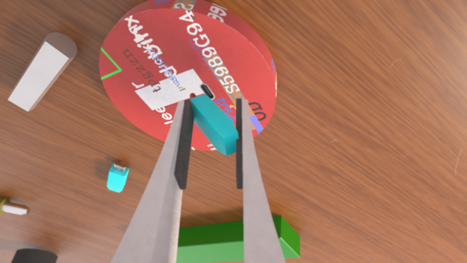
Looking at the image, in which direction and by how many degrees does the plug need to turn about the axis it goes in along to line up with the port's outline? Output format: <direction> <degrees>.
counterclockwise 24
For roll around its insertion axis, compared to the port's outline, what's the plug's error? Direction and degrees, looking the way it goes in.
Clockwise 24°
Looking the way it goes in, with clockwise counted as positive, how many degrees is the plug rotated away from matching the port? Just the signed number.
+24
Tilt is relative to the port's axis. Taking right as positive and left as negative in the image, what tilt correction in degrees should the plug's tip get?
30°
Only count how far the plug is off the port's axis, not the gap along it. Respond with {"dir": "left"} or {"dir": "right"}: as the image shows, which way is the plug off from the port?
{"dir": "left"}
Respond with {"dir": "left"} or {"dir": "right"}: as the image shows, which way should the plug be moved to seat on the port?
{"dir": "right"}
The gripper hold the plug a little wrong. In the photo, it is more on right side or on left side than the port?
Left side
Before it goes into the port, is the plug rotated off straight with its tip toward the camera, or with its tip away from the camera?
It's rotated with its tip away from the camera.
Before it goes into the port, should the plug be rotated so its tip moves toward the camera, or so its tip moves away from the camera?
It should be rotated so its tip moves toward the camera.
